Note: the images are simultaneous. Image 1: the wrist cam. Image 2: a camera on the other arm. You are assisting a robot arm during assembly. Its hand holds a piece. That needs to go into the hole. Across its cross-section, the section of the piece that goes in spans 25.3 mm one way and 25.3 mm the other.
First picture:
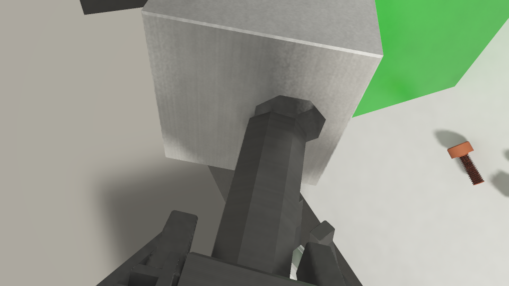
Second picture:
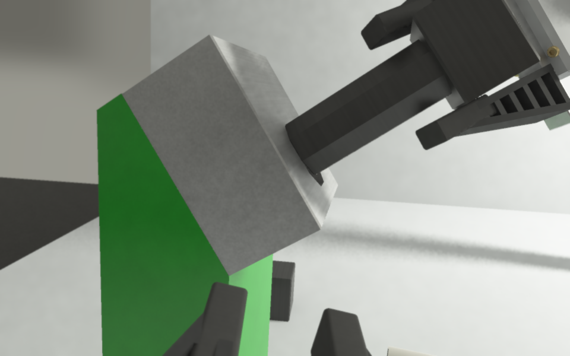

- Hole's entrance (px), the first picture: (287,122)
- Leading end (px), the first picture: (275,132)
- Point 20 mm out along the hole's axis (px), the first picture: (283,160)
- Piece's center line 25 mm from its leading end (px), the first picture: (265,180)
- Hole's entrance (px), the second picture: (307,156)
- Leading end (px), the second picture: (301,150)
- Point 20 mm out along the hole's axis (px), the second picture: (345,135)
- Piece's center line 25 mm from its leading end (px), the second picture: (350,120)
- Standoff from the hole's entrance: 0.6 mm
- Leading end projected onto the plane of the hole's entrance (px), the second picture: (300,150)
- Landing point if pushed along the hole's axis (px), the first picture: (275,131)
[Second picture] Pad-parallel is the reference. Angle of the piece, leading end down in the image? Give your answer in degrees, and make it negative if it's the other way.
3
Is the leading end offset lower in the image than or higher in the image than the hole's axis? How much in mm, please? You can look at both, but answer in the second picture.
3.9 mm higher
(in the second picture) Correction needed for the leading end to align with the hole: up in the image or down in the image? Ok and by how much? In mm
3.9 mm down
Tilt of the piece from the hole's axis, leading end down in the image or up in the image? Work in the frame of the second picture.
Down
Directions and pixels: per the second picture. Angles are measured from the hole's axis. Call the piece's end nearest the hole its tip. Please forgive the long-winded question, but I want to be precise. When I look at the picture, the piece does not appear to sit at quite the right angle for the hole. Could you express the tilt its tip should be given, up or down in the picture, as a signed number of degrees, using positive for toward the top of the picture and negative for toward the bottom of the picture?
+2°
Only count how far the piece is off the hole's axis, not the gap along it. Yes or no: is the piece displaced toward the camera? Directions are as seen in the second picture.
Yes
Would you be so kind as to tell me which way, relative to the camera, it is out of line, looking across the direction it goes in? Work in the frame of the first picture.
Away from the camera
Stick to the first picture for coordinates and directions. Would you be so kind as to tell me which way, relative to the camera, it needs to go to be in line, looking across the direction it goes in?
Toward the camera
